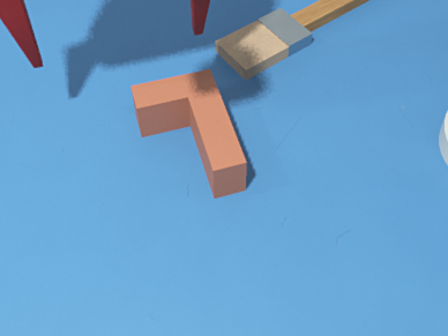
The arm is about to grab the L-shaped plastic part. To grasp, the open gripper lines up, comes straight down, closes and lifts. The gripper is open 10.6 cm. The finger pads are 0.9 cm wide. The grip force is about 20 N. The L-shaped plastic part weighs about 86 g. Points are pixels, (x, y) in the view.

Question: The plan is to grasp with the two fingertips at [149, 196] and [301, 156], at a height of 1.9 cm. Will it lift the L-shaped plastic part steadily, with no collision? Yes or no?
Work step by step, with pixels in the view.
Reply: Way in: clear.
The fingers overlap it by 1.4 cm from their tips.
Width at the pads: 2.2 cm
Once gripped, the pads press on it head-on.
Weight: about 86 g
Center of mass: [196, 123], 5.3 cm horizontally from the middle of where it's gripped
The pads can hold that.
Answer: Yes
